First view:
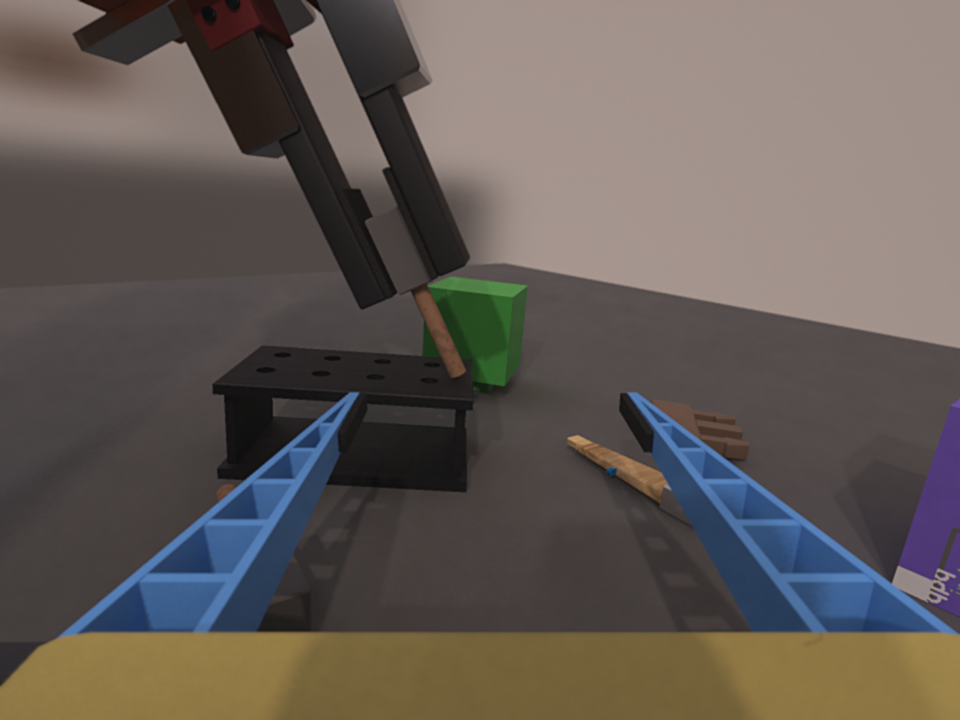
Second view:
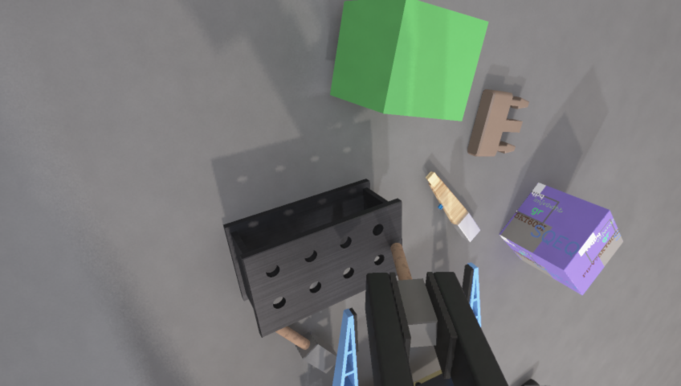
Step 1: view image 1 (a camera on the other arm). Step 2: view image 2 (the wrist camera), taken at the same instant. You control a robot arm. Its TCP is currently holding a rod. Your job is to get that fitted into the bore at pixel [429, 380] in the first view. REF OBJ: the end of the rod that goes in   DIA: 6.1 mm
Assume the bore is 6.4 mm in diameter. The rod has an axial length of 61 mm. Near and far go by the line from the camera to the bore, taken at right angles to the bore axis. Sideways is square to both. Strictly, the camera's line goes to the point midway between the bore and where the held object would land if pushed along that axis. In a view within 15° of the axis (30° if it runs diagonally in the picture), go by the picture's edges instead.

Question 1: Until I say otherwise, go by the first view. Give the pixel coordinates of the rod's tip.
[458, 374]

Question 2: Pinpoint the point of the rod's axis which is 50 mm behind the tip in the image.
[398, 242]

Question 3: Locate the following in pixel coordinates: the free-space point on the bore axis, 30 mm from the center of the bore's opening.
[434, 295]

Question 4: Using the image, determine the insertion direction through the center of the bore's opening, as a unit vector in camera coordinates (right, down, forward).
[-0.08, 0.96, 0.28]

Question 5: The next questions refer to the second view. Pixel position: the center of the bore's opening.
[379, 259]

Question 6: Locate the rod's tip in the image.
[396, 247]

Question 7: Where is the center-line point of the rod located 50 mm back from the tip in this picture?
[415, 315]

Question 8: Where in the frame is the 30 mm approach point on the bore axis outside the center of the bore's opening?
[416, 292]

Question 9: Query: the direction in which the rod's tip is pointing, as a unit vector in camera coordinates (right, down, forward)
[-0.02, -0.43, 0.90]

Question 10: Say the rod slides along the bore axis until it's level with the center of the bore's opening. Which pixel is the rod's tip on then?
[394, 246]

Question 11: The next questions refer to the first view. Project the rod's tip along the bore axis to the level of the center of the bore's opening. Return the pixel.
[458, 378]

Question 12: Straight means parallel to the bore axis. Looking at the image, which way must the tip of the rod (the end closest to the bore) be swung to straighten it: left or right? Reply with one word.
left

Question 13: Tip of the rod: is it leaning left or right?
Right.

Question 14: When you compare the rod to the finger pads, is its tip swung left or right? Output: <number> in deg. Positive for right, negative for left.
0

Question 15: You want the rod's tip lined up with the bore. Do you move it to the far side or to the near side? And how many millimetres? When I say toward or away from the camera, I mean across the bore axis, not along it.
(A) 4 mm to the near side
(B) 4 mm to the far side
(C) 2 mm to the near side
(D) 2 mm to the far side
A

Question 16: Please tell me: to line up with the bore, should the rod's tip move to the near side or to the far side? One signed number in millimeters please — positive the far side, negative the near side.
-4

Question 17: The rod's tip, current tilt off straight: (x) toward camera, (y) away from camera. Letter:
x
